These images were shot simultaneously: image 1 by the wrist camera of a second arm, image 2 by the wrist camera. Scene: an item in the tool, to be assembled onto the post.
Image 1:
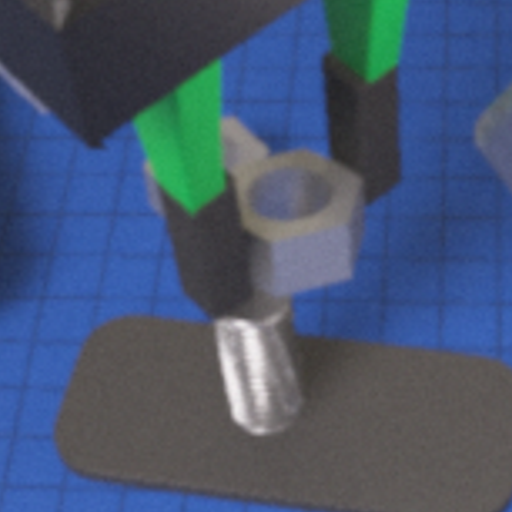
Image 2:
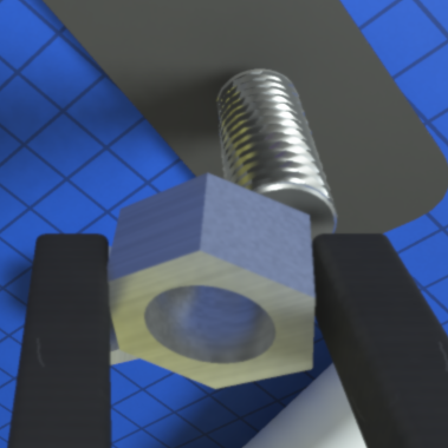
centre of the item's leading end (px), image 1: (293, 248)
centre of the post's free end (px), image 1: (252, 295)
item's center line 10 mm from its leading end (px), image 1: (290, 208)
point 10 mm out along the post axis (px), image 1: (247, 261)
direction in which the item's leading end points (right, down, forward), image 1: [0.03, 0.74, 0.68]
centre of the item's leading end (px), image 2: (214, 245)
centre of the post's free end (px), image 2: (283, 225)
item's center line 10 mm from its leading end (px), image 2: (210, 303)
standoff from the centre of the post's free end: 5.8 mm
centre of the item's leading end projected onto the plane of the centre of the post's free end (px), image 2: (212, 219)
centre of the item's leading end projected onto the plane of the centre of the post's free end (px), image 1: (295, 268)

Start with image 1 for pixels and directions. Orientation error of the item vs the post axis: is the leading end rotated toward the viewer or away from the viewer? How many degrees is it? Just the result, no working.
toward, 9 degrees

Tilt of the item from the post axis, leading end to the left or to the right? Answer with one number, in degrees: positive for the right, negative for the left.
-1

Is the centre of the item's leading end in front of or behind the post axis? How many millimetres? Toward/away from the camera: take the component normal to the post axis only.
behind, 5.6 mm

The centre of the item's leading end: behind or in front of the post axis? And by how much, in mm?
behind, 5.6 mm
